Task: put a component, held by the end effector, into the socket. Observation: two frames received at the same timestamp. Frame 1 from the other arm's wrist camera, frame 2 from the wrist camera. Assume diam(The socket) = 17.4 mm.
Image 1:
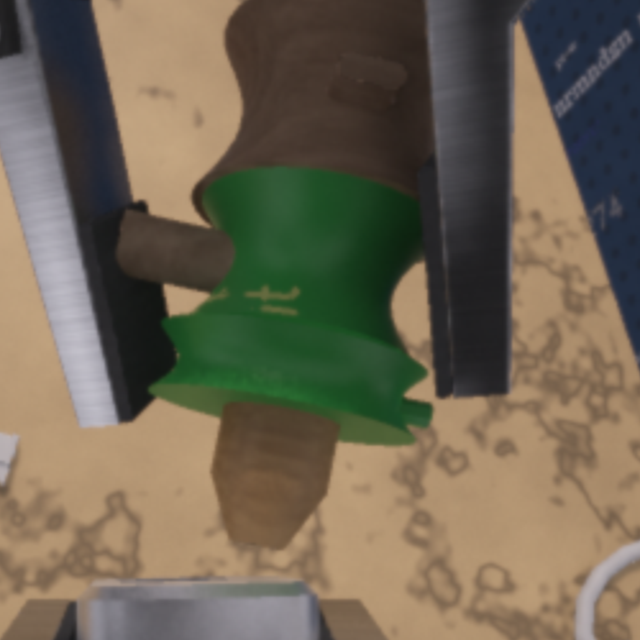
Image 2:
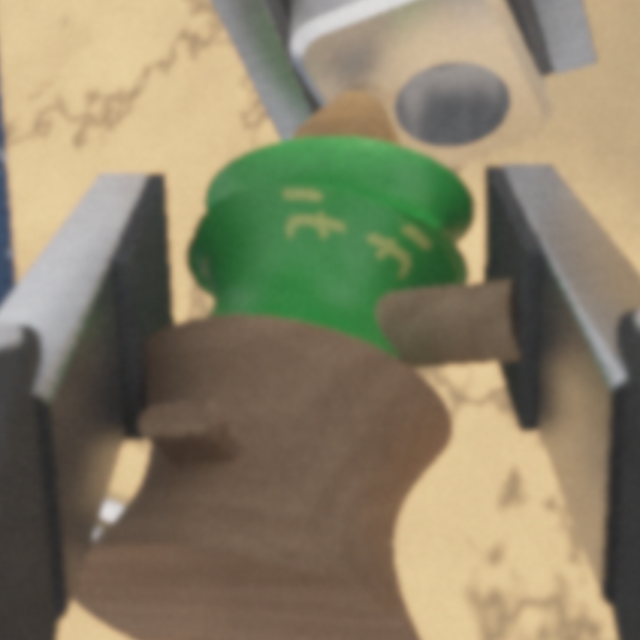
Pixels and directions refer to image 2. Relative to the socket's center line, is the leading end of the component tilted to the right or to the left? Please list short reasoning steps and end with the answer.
Leading end at (358, 109)
50 mm back along its center line: (284, 435)
If it were straight, that would be at (376, 423)
The difference has a component of 95.0 px to the left
At about 9.0 px/mm, that's 95.0 / 9.0 = 10.6 mm
Its back end leans asin(10.6 / 50) = 12° that way, so its leading end points to the right
So: Right
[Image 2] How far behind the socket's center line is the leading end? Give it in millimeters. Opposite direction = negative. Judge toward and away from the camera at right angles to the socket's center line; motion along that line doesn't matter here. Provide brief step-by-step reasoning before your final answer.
Image 2: leading end at (358, 109), socket at (452, 106)
Image 1: leading end at (255, 545), socket at (172, 579)
Let g be the gap along the axis, d the offset away from image 2's camera, and s the offset to the right in image 2
s ≈ -13.7 mm
In image 2 it looks -1.5 mm out along the axis: 0.69 g + 0.72 d + 0.04 s = -1.5
In image 1 it looks 4.5 mm out along the axis: 1.0 g + 0.03 d + 0.01 s = 4.5
Solving: g = 4.8 mm, d = -5.9 mm
So: -5.9
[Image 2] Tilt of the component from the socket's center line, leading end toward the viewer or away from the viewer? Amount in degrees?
3 degrees toward
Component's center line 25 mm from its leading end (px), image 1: (290, 369)
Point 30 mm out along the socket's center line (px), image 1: (168, 379)
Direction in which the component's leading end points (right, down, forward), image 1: [-0.20, 0.98, -0.04]
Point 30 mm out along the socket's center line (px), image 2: (476, 265)
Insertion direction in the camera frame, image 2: [-0.02, -0.66, 0.75]
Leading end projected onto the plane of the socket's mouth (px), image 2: (357, 86)
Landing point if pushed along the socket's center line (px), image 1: (256, 579)
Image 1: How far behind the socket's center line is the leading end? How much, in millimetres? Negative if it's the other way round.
-8.7
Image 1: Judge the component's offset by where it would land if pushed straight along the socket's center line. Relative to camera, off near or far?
Near
